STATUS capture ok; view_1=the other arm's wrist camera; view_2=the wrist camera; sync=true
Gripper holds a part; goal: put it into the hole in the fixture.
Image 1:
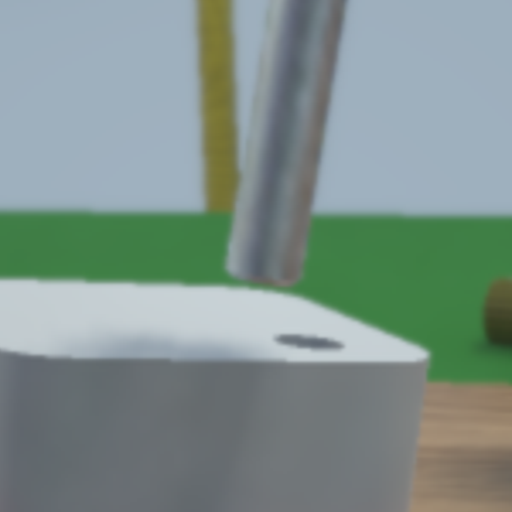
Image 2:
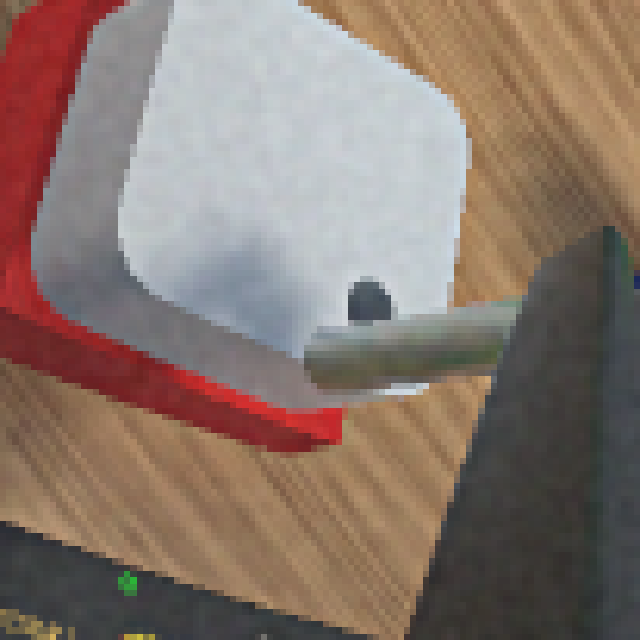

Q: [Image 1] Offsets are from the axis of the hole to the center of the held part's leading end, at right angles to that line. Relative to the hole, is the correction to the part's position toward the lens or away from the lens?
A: Away from the lens

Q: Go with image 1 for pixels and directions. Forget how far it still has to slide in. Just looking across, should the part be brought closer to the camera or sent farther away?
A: farther away

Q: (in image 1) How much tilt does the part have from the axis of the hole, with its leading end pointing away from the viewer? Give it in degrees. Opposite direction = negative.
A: -1

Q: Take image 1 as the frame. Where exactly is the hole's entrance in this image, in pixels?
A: (309, 342)

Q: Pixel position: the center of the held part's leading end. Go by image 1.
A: (262, 280)

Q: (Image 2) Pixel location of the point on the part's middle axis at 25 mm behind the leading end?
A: (479, 340)

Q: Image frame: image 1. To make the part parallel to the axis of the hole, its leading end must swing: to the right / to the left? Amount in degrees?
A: Right, 3°

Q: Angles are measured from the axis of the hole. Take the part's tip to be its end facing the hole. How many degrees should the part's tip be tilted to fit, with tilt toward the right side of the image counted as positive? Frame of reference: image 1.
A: 3°

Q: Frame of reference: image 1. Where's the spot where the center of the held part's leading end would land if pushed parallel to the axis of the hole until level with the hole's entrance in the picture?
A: (253, 365)

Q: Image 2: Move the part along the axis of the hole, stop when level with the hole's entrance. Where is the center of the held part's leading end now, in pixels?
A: (279, 369)

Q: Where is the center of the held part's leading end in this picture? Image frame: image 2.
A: (324, 361)

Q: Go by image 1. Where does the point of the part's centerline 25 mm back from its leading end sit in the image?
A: (301, 37)

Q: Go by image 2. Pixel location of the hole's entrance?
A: (370, 309)

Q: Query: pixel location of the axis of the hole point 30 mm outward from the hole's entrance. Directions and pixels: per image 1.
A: (338, 78)

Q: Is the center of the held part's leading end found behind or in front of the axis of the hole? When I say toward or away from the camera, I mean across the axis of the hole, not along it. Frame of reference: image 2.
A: In front
